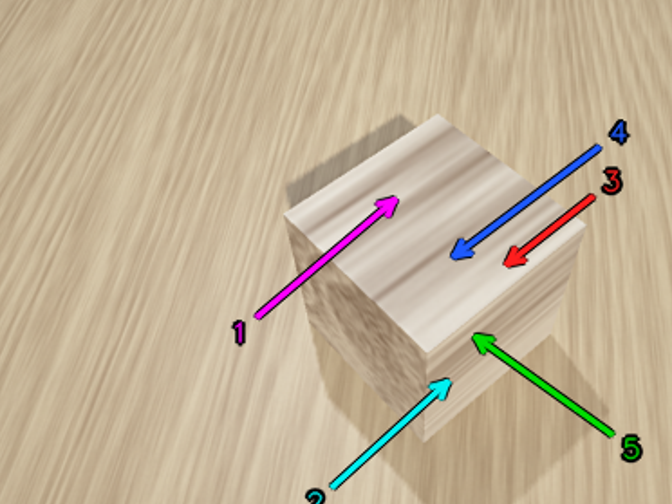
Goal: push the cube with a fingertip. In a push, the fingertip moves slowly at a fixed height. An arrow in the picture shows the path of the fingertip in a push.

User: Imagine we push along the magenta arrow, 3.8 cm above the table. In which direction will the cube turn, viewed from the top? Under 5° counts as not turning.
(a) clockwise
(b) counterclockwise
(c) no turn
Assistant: a
